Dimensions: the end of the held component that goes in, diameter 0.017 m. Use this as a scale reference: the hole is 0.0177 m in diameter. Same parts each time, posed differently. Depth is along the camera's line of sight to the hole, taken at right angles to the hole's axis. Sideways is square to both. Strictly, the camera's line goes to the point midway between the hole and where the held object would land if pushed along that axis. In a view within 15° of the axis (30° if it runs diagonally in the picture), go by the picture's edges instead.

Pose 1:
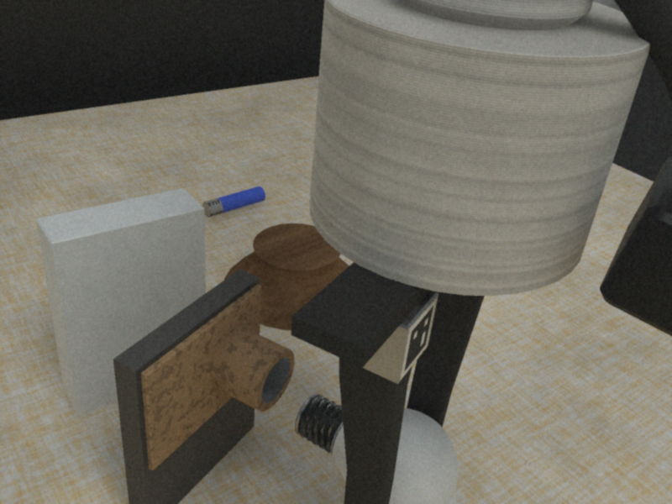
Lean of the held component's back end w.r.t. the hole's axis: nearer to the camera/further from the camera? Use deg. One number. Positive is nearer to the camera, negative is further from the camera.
+2.1

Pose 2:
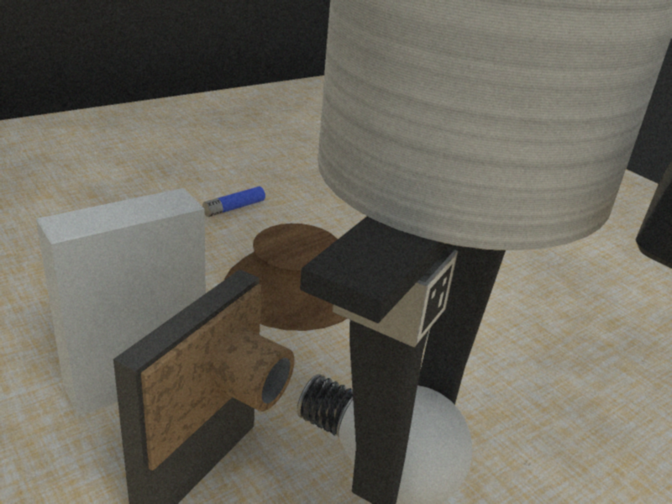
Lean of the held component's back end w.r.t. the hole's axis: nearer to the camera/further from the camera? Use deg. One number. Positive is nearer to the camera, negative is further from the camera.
0.0

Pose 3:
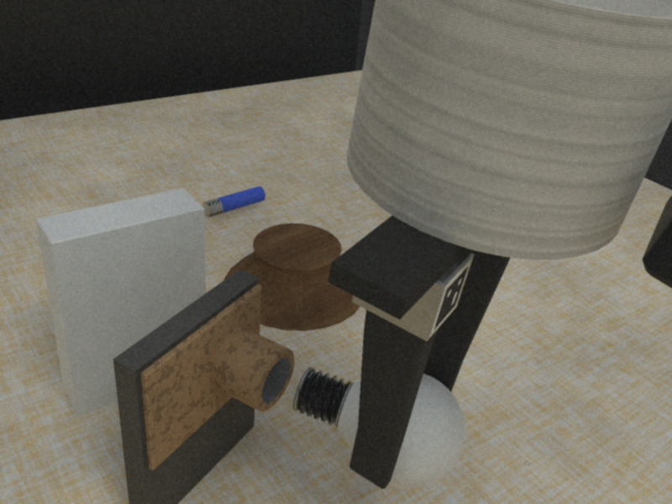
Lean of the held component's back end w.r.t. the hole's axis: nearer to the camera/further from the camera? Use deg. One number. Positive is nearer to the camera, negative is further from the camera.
-10.5

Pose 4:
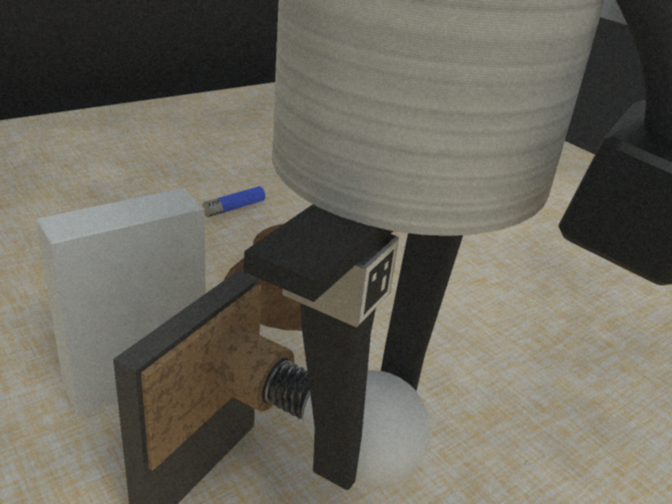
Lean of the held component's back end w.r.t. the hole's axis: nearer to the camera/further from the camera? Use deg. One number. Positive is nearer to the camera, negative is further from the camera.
0.0

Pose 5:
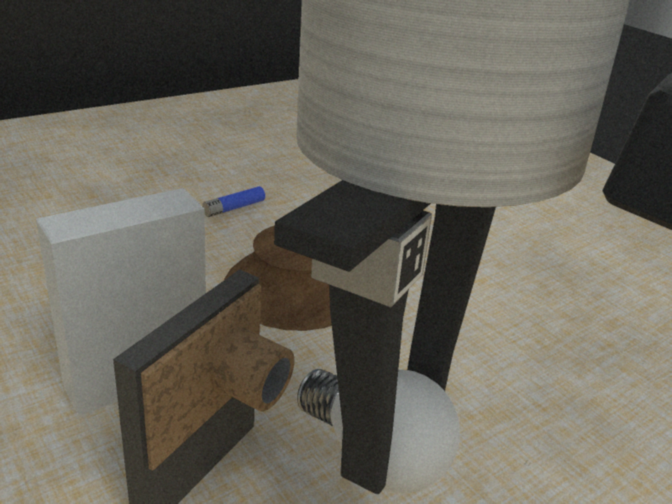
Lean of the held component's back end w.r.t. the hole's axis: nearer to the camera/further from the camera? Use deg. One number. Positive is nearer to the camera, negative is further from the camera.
+18.1

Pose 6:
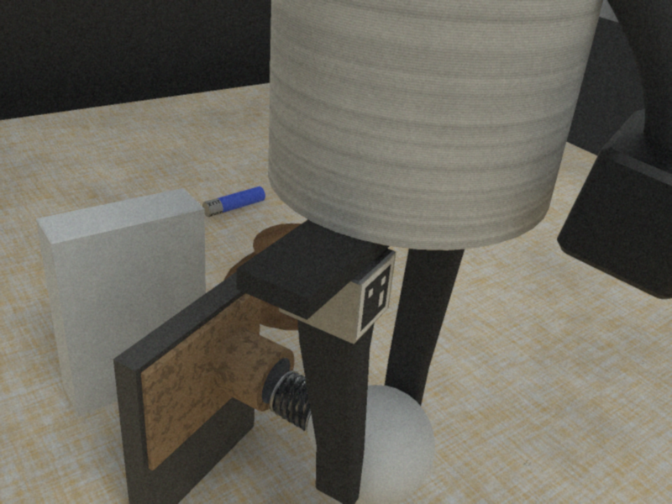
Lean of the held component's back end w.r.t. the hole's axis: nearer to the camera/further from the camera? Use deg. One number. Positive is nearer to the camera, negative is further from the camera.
+1.8

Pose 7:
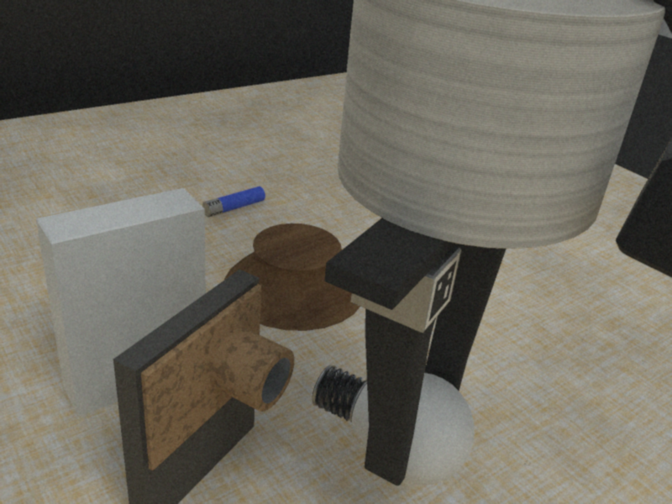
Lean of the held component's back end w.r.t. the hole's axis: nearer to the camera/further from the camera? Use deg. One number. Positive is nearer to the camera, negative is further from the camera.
-1.4

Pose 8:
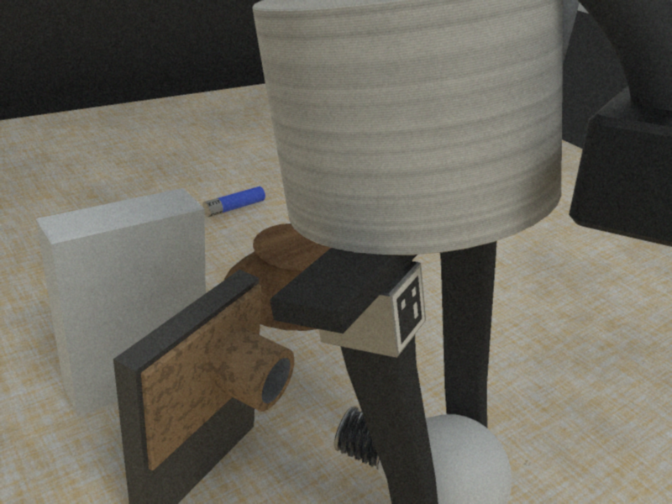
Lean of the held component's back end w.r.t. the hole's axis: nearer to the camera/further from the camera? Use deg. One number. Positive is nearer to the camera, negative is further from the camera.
-2.2
